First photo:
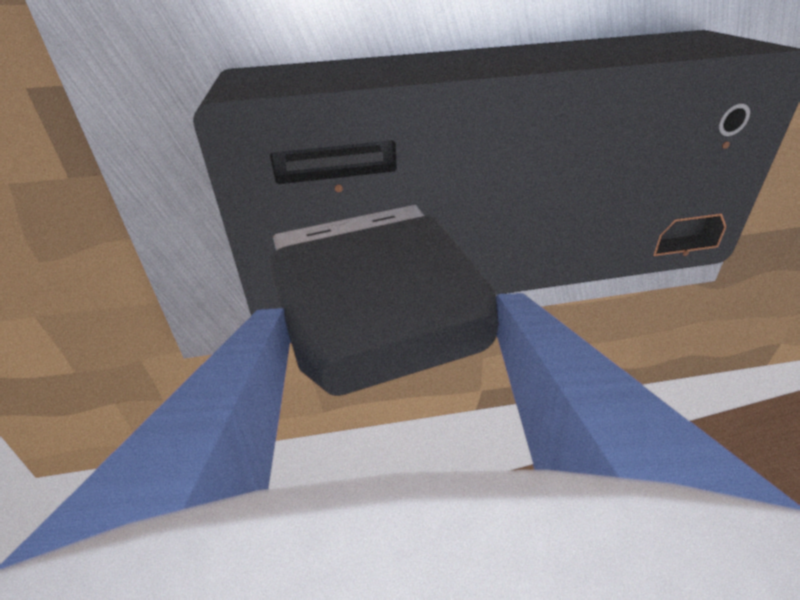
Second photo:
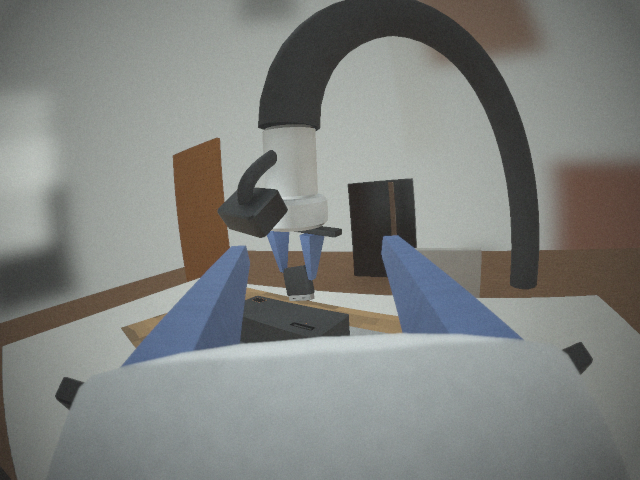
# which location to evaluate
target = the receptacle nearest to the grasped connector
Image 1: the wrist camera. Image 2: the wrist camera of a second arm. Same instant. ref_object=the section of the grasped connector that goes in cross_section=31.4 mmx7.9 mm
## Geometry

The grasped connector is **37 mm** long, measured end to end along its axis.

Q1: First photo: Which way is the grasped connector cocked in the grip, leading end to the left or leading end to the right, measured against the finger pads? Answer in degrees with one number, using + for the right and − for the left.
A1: -17.7
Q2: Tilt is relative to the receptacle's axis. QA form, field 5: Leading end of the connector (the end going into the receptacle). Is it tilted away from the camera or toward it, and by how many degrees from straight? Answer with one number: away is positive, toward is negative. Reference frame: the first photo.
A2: -6.0°
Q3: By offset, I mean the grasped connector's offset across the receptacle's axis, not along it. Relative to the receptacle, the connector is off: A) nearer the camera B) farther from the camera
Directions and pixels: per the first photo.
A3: B
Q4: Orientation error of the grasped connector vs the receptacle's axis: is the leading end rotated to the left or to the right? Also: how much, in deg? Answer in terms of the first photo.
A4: Left, 10.7°
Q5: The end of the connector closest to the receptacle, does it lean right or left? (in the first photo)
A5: It leans left.
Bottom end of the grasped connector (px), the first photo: (349, 234)
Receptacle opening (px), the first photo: (335, 162)
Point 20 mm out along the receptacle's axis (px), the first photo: (340, 194)
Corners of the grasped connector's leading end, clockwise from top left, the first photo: (272, 234), (417, 203), (416, 234), (279, 265)
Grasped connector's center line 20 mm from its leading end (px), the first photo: (380, 290)
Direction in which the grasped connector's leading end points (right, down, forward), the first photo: [-0.36, -0.62, 0.70]
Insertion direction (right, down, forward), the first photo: [-0.17, -0.59, 0.79]
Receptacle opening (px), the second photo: (302, 326)
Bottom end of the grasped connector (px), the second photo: (301, 299)
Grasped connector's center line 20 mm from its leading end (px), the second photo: (298, 282)
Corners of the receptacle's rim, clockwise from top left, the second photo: (289, 324), (293, 322), (316, 327), (311, 330)
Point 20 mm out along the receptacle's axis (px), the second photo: (300, 309)
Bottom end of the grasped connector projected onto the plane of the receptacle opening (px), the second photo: (304, 324)
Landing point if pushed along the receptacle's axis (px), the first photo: (339, 180)
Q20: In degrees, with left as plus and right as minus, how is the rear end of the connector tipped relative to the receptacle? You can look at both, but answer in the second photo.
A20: +4.5°
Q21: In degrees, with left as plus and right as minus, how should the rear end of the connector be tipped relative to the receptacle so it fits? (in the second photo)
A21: -4.5°
